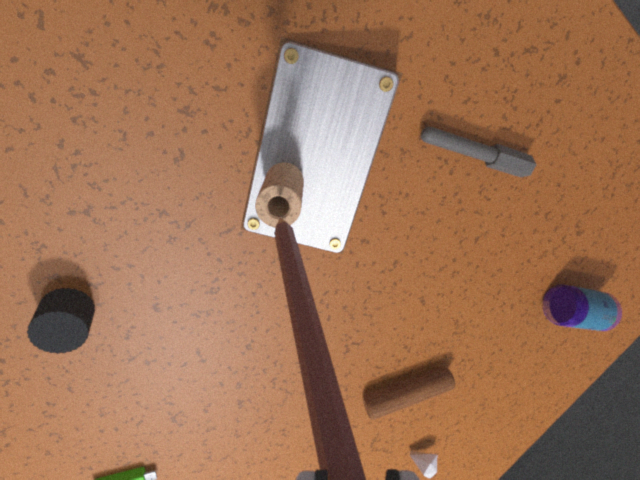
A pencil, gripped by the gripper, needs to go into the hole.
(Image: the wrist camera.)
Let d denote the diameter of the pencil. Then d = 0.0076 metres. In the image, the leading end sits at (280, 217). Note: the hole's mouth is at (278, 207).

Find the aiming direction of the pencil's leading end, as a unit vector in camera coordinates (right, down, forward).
[-0.18, -0.46, 0.87]
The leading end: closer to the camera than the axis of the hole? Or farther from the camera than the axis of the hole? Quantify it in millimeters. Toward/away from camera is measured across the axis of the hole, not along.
2.0 mm farther
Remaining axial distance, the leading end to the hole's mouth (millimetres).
5.8 mm
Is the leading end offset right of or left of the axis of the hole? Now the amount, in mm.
1.8 mm right
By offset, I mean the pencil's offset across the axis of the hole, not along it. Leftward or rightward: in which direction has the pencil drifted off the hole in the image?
Rightward
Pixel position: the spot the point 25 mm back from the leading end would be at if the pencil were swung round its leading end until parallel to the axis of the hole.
(274, 243)
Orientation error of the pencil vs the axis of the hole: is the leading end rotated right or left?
left
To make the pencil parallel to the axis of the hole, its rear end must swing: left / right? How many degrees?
11° left
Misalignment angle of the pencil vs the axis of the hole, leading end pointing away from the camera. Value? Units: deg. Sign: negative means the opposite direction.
-1
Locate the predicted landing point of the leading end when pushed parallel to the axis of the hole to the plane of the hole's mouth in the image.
(281, 212)
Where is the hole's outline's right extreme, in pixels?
(289, 209)
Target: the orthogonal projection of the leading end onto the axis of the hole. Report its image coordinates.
(277, 212)
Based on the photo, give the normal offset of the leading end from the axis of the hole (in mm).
2.7
